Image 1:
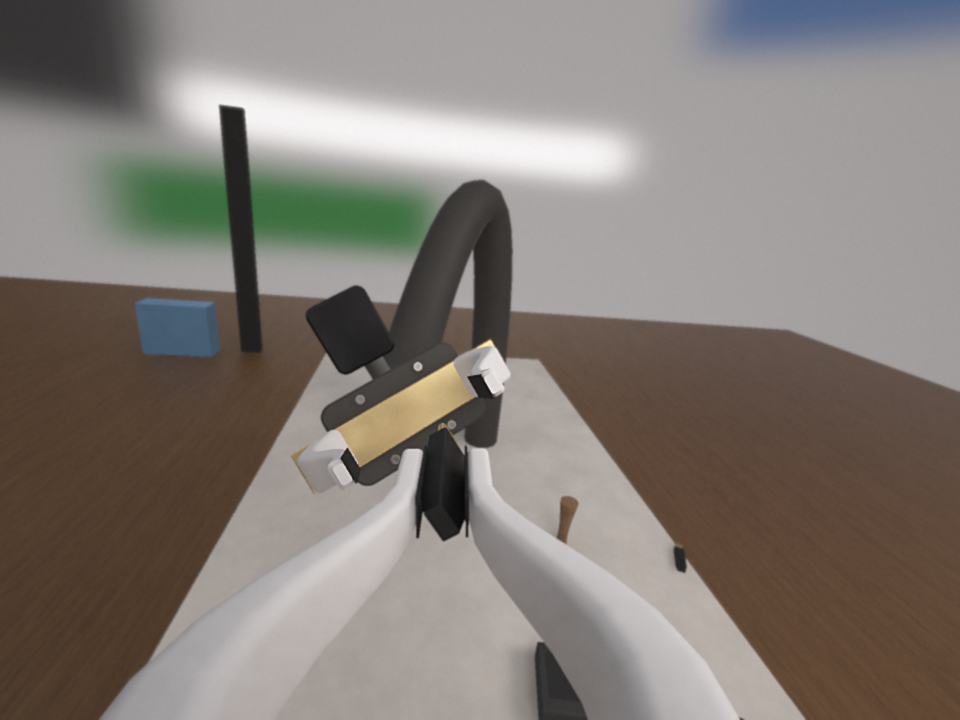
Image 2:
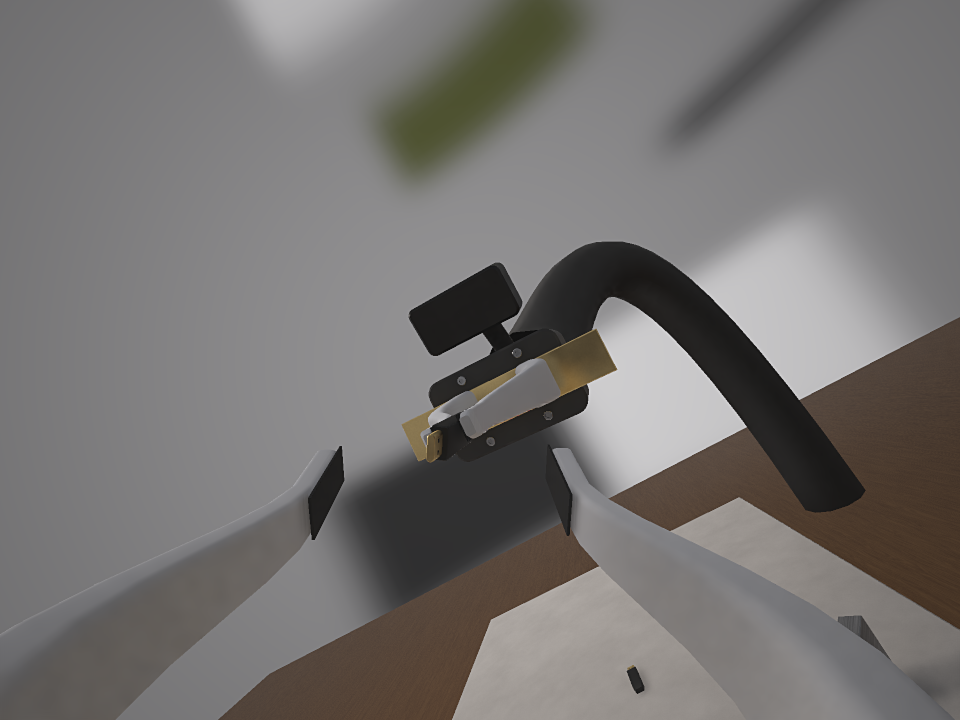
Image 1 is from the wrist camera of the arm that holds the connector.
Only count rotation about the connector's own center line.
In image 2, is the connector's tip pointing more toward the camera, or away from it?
Toward

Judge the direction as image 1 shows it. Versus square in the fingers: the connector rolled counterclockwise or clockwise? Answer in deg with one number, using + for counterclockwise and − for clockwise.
+30

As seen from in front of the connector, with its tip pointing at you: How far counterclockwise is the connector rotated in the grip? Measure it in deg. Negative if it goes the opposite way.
-30

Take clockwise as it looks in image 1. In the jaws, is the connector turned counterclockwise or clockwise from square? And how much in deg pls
Counterclockwise, 30 degrees
